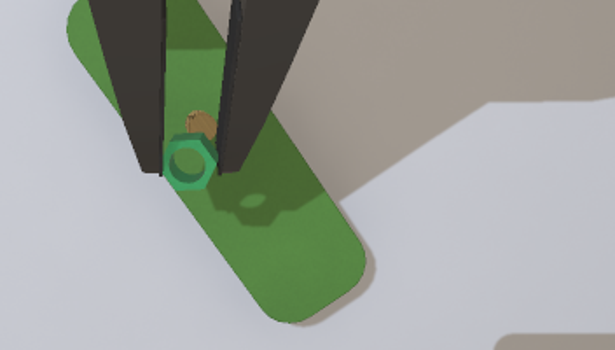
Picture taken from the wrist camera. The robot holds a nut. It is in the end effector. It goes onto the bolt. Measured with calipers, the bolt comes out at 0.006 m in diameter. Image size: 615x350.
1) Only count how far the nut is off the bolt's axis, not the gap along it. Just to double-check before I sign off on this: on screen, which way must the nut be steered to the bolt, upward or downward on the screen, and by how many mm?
Upward, 5 mm

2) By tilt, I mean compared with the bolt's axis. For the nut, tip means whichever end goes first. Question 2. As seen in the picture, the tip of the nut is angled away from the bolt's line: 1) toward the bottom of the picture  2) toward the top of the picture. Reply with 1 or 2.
2

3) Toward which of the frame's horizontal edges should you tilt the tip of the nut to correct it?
Toward the bottom edge

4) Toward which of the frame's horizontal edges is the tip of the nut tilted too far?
Toward the top edge

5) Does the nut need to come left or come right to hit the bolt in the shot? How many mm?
Right, 3 mm

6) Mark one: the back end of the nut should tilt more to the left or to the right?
right

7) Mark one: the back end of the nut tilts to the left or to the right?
left

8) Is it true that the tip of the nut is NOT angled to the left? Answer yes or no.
yes
